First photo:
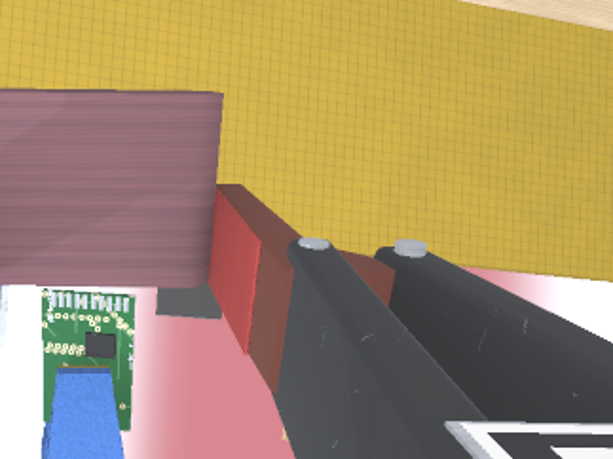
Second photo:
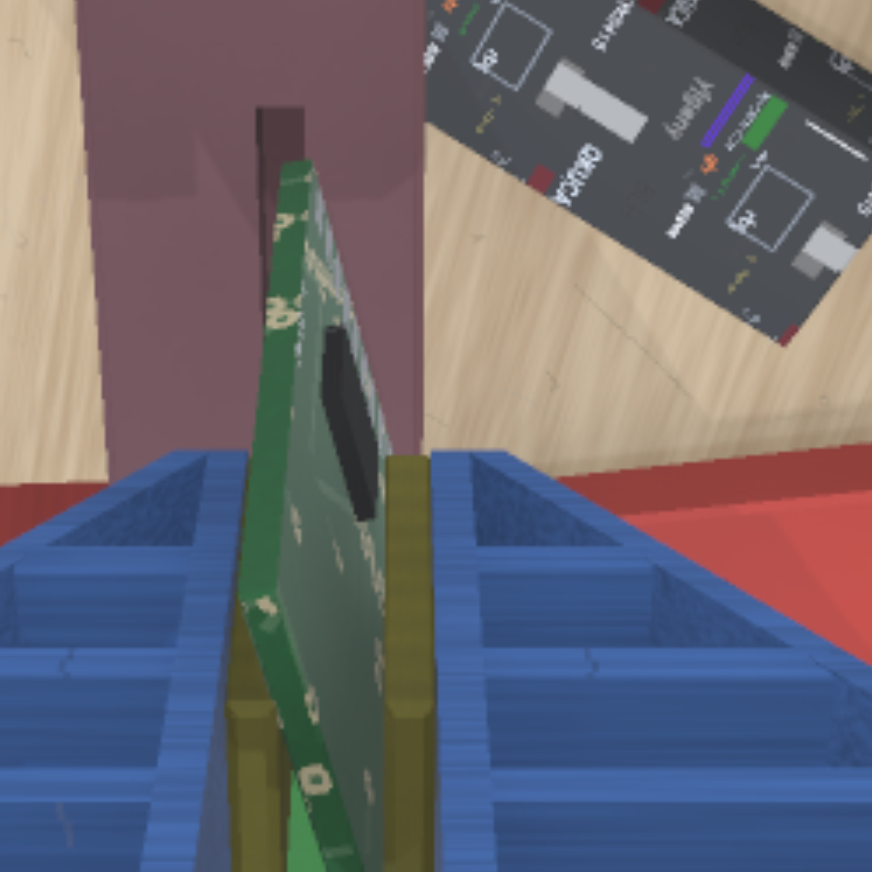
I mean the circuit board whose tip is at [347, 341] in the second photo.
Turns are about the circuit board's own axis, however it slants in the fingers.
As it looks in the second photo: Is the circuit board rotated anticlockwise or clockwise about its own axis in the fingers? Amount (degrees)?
anticlockwise, 12.8°
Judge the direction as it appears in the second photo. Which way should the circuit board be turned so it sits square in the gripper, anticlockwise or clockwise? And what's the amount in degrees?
clockwise, 12.8°
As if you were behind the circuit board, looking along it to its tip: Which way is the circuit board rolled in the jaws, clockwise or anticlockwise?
anticlockwise
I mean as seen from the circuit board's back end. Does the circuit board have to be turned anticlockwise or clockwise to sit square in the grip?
clockwise
